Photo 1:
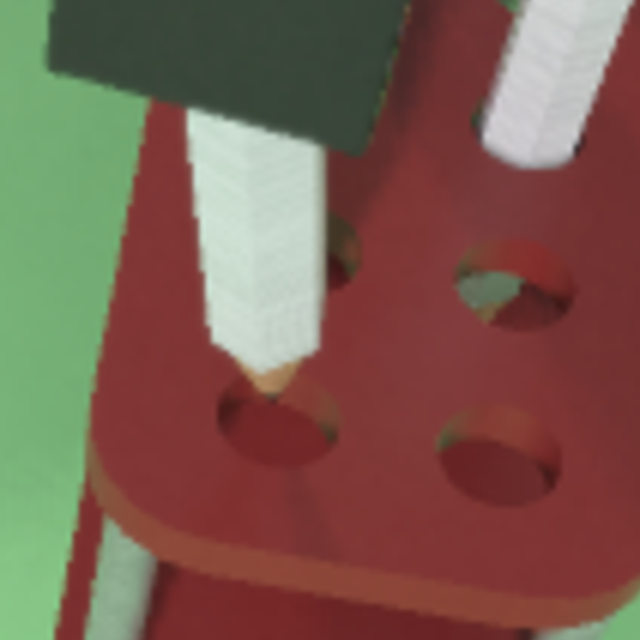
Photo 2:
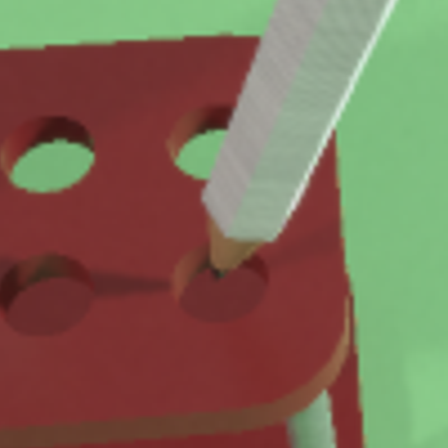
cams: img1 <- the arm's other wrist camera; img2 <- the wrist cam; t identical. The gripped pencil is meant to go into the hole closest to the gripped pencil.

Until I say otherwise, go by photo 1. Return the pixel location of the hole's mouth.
[278, 417]
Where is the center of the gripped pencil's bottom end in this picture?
[272, 397]
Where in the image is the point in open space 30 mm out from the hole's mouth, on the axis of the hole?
[344, 173]
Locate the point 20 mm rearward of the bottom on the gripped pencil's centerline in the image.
[267, 301]
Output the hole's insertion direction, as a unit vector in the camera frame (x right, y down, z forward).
[0.00, 0.50, 0.86]
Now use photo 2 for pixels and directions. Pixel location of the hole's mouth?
[220, 281]
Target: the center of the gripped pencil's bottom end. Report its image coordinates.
[216, 276]
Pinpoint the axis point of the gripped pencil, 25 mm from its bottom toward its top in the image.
[265, 163]
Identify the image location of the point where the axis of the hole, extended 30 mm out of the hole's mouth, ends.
[180, 105]
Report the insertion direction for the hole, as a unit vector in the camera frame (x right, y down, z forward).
[-0.04, 0.47, 0.88]
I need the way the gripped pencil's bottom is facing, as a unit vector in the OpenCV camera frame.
[-0.34, 0.35, 0.87]
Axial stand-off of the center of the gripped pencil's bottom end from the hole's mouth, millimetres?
2.4 mm
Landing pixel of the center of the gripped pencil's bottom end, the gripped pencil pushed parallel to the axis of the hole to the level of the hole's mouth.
[219, 288]
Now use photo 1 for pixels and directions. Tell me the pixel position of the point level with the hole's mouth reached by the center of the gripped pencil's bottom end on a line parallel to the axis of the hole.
[267, 414]
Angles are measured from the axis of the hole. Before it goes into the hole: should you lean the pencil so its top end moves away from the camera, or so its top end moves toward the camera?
away
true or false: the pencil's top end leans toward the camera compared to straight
true
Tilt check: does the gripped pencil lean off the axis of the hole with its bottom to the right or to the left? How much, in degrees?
right, 6°
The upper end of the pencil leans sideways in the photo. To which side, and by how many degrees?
Left, 6°
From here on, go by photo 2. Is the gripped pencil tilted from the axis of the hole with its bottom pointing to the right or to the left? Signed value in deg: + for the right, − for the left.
-15
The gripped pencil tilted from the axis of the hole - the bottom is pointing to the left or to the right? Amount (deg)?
left, 15°
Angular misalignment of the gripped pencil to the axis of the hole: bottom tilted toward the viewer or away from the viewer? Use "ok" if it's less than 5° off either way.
away
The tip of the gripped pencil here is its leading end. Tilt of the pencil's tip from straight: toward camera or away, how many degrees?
Away, 11°
